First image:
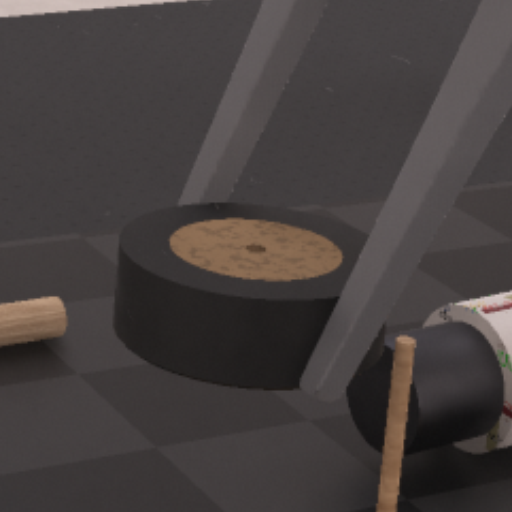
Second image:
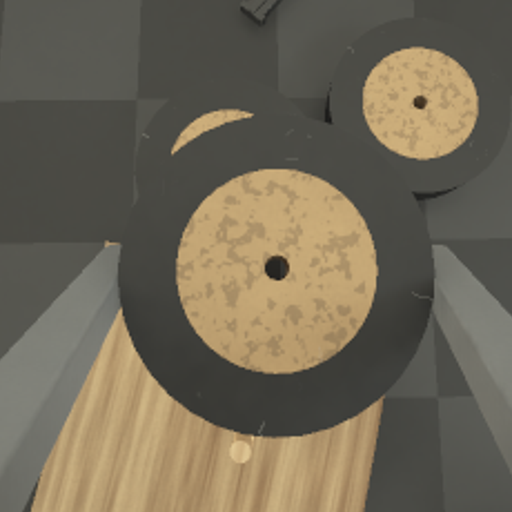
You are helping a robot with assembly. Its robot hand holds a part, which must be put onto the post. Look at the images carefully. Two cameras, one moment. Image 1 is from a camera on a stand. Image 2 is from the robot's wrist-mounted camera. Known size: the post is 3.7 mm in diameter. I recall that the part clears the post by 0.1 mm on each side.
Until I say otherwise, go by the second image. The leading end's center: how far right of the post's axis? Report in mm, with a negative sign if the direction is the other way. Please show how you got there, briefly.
Leading end at (275, 269), post at (240, 452)
Gap along the axis ≈ 2.7 mm
Pushed straight on, it lands at (275, 270)
Its miss has a component of 33.6 px right
Scale that way ≈ 5.52 px/mm
Offset = 33.6 / 5.52 = 6.1 mm
Final answer: 6.1

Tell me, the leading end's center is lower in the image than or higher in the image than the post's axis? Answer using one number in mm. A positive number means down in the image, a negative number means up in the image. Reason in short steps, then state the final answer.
Leading end at (275, 269), post at (240, 452)
Gap along the axis ≈ 2.7 mm
Pushed straight on, it lands at (275, 270)
Its miss has a component of 181.6 px up in the image
Scale that way ≈ 5.8 px/mm
Offset = 181.6 / 5.8 = 31.3 mm
Final answer: -31.3
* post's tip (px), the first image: (405, 340)
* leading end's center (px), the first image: (247, 335)
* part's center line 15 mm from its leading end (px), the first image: (254, 258)
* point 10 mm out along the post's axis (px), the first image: (411, 290)
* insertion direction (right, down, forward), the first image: [-0.07, 0.96, 0.28]
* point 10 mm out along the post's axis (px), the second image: (237, 466)
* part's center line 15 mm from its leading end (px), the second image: (276, 268)
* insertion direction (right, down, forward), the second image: [0.00, 0.23, 0.97]
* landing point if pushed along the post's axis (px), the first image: (246, 348)
